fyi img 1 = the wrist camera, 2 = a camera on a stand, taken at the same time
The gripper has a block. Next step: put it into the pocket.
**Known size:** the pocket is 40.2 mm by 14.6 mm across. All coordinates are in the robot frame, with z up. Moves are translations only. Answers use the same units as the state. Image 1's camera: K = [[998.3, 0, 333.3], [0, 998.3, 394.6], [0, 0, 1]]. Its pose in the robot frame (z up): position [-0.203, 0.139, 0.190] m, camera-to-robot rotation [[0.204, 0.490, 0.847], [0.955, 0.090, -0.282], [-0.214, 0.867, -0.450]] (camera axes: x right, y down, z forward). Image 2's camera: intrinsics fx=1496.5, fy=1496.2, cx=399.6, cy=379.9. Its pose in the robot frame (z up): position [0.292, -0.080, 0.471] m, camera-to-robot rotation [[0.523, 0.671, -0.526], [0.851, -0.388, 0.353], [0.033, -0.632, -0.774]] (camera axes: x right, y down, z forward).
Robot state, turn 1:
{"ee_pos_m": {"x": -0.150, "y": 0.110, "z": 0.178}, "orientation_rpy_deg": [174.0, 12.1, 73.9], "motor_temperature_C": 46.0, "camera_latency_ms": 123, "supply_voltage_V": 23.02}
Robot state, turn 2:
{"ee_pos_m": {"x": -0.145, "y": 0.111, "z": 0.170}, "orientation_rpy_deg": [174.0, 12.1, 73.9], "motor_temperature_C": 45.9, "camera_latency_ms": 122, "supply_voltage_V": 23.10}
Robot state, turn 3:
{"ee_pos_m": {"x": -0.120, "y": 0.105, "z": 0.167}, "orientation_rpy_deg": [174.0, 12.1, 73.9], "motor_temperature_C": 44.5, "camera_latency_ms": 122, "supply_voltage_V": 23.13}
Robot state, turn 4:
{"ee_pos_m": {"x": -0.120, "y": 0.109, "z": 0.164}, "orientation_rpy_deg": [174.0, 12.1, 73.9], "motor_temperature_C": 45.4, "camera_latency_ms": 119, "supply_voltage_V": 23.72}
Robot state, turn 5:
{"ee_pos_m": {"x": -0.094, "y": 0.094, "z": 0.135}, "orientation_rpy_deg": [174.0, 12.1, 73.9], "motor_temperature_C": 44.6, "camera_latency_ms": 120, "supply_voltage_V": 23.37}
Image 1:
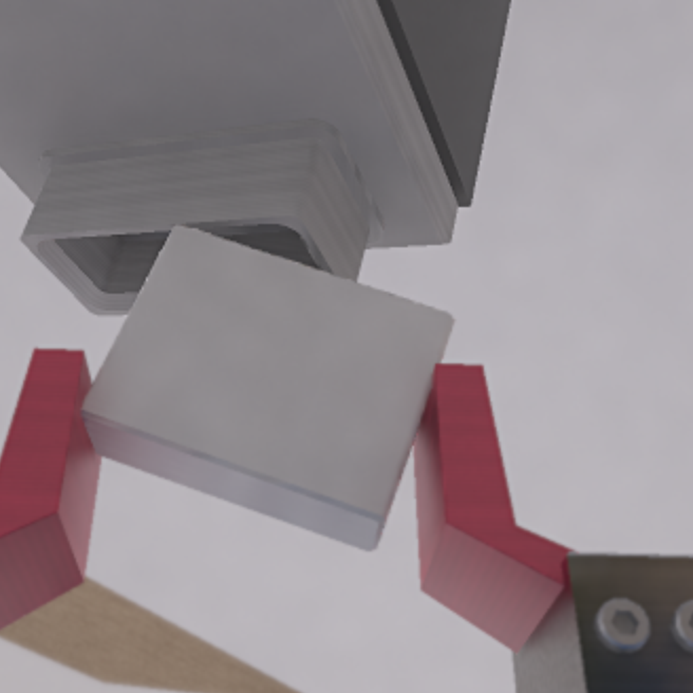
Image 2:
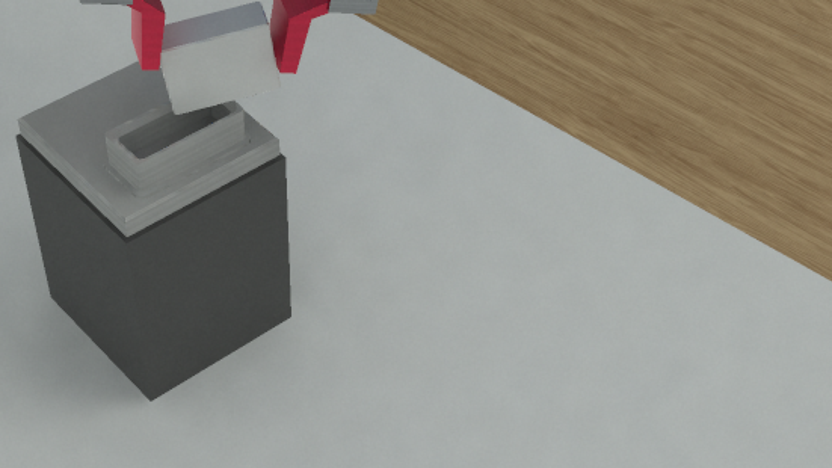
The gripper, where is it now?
{"x": -0.094, "y": 0.094, "z": 0.135}

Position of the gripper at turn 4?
{"x": -0.120, "y": 0.109, "z": 0.164}

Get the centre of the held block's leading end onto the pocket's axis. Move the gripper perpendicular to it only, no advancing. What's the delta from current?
{"x": 0.002, "y": -0.021, "z": 0.000}

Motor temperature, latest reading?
44.6 C
